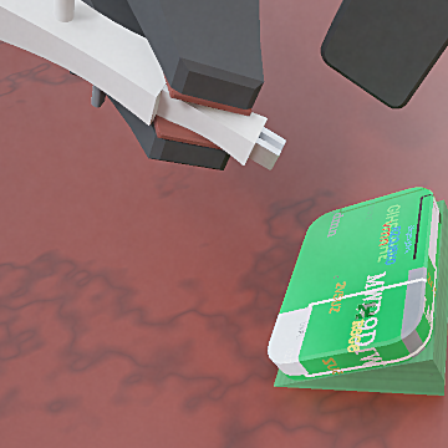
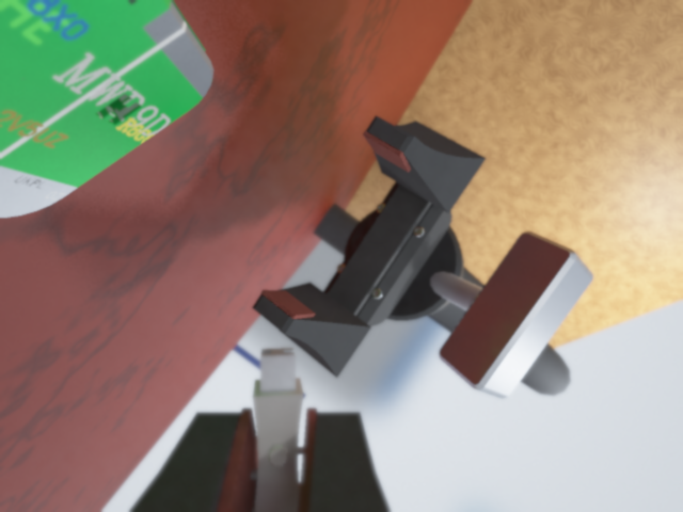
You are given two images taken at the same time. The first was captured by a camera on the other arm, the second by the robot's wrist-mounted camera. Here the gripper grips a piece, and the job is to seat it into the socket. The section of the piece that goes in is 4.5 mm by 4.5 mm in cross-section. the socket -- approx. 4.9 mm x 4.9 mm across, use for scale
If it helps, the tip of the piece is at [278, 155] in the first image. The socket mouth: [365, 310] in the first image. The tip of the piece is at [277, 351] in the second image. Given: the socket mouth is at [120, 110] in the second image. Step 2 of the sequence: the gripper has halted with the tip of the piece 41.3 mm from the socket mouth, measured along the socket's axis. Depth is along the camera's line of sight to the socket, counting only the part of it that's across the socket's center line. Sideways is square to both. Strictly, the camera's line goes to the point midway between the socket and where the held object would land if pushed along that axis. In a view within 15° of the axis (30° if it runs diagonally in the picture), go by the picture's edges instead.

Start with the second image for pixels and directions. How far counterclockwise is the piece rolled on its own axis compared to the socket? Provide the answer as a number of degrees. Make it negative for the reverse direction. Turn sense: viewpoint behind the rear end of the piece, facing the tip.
-9
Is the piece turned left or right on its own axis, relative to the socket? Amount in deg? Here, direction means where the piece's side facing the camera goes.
9 degrees right
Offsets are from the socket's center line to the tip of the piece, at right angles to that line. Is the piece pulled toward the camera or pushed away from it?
pulled
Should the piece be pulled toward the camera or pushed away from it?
pushed
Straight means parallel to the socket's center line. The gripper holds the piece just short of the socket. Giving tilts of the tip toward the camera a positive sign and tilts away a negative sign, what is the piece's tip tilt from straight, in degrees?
+10°
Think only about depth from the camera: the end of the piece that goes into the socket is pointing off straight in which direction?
Toward the camera
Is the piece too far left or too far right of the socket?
left
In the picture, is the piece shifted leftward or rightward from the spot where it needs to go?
It's shifted leftward.
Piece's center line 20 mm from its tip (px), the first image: [175, 95]
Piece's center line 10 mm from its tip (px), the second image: [277, 425]
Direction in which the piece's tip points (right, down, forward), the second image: [0.00, -1.00, 0.00]
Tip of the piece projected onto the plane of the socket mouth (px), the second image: [106, 102]
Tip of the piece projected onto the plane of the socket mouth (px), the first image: [366, 301]
